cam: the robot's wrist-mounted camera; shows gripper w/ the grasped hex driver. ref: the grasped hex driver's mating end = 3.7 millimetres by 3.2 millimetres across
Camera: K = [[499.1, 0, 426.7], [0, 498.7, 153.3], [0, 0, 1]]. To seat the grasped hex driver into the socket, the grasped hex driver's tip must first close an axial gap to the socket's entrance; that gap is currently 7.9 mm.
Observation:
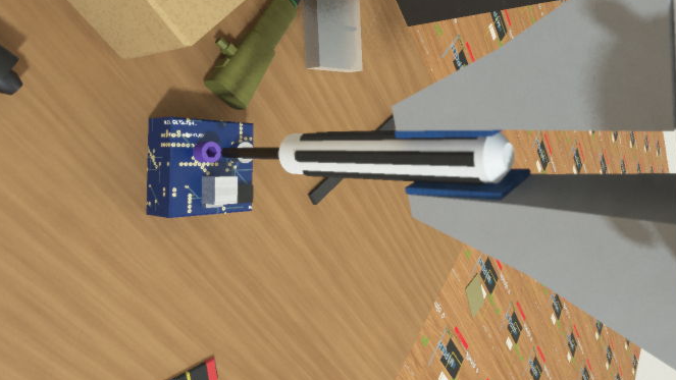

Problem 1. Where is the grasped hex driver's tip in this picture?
(225, 152)

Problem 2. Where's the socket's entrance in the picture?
(211, 152)

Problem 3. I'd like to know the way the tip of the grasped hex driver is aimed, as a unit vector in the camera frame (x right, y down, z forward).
[-0.82, -0.01, 0.57]

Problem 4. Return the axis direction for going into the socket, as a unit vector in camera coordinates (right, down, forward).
[-0.82, -0.01, 0.58]

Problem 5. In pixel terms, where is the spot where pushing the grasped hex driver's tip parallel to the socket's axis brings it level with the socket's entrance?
(211, 152)

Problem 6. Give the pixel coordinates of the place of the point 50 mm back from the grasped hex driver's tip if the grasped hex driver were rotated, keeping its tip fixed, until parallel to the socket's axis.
(334, 153)

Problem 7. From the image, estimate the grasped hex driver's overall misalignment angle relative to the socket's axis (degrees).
0°
